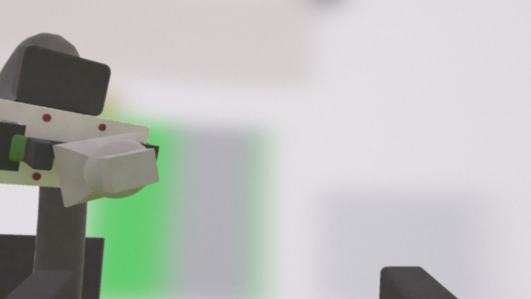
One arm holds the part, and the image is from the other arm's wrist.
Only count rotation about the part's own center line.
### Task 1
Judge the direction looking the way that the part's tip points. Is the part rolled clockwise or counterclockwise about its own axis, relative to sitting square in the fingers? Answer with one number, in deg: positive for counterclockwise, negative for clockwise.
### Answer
-18
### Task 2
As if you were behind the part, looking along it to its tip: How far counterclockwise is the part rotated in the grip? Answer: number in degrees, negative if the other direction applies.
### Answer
-18
